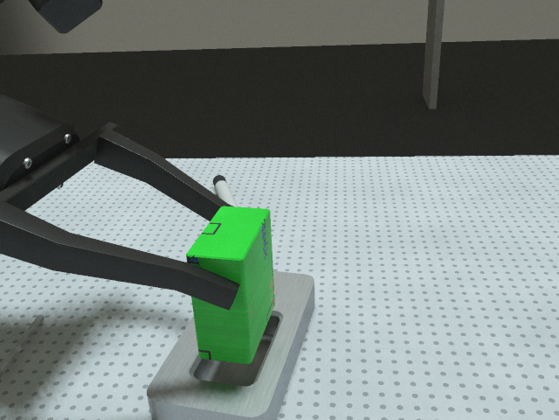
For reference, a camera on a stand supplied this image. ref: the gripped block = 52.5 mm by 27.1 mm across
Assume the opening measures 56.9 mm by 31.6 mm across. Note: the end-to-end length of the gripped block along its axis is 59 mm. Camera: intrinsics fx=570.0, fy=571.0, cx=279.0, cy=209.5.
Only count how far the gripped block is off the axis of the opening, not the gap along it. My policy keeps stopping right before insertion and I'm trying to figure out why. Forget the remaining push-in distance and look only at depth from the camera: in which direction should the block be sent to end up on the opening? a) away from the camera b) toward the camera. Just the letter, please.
b

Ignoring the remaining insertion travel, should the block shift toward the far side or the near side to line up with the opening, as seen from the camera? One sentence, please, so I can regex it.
It should shift toward the near side.

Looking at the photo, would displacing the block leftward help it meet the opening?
Yes

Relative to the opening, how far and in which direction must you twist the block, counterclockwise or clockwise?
Twist it 2° clockwise.

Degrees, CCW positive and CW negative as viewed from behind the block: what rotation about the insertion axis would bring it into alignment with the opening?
-2°

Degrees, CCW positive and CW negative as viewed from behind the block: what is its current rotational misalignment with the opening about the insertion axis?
2°
